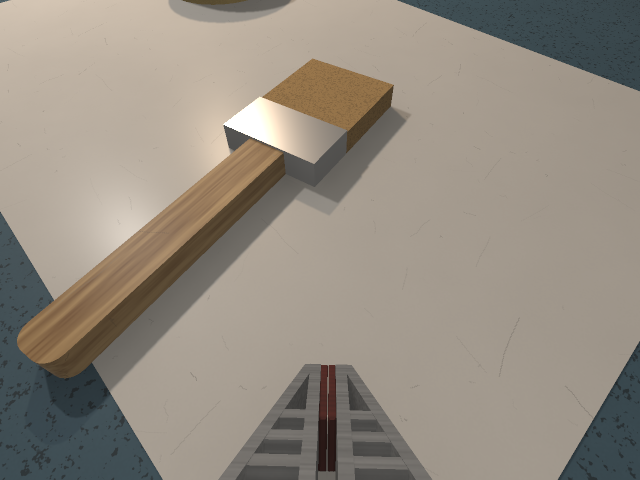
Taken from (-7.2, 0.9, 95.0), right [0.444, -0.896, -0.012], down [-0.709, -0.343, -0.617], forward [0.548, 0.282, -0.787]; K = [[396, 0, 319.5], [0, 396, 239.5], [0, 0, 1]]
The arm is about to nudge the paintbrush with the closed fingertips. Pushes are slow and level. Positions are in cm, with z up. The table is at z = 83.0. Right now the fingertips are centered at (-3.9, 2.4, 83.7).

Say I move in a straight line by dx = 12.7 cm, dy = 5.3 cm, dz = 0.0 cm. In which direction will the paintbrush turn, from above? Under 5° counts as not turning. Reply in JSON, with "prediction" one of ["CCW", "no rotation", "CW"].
{"prediction": "CCW"}
